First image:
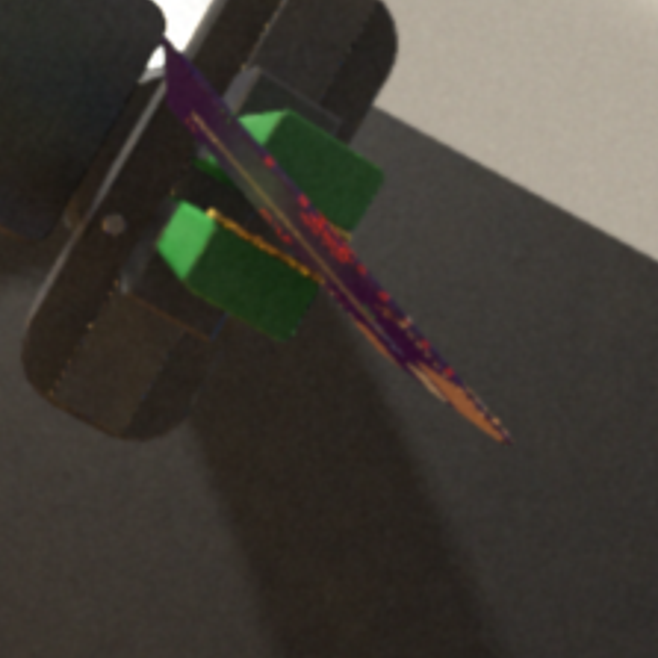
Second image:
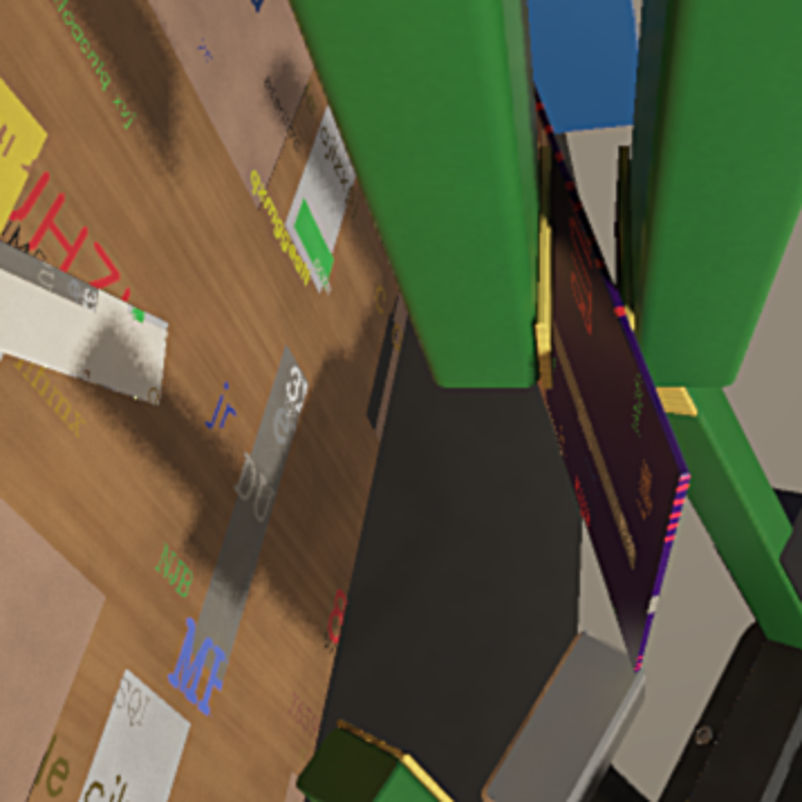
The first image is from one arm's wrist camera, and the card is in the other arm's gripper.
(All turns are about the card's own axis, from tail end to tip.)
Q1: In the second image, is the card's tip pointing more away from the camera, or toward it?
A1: Away

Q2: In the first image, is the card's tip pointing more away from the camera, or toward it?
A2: Toward

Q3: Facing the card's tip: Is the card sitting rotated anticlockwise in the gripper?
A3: No
